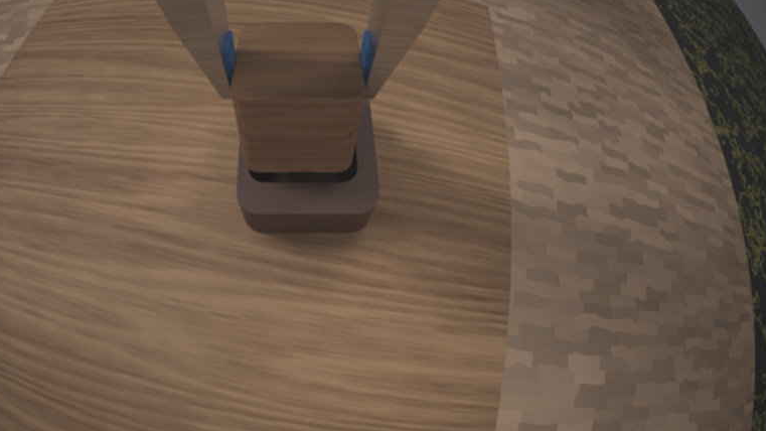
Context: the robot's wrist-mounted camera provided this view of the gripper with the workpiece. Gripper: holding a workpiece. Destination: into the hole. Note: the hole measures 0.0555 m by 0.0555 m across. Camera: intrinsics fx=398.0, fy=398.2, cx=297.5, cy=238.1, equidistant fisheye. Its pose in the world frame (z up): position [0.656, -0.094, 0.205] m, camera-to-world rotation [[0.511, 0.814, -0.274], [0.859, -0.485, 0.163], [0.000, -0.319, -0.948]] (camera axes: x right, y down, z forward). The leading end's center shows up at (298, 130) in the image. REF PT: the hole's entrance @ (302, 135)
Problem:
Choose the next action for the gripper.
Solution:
Tilt the workpiece's tail end 6 degrees nearer to the camera, pivoting on its leading end. Move the workpiece 0.24 cm to the right and 0.12 cm nearer to the camera. Then slide it straight in.

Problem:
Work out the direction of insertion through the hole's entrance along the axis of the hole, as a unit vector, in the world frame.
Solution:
[0.00, 0.00, -1.00]

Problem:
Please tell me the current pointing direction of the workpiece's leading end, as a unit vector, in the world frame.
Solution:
[0.09, -0.05, -0.99]

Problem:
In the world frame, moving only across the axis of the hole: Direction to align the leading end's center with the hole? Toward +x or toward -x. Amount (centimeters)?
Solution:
+x, 0.23 cm
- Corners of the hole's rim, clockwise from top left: (252, 95), (351, 95), (358, 182), (247, 183)
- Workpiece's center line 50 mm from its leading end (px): (297, 56)
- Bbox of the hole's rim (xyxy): [247, 95, 358, 183]
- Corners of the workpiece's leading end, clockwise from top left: (251, 96), (344, 96), (351, 171), (244, 172)
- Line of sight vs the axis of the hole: 33 degrees
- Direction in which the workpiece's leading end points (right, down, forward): [0.00, 0.42, 0.91]
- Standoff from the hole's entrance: 0.30 cm
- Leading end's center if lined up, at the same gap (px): (302, 132)
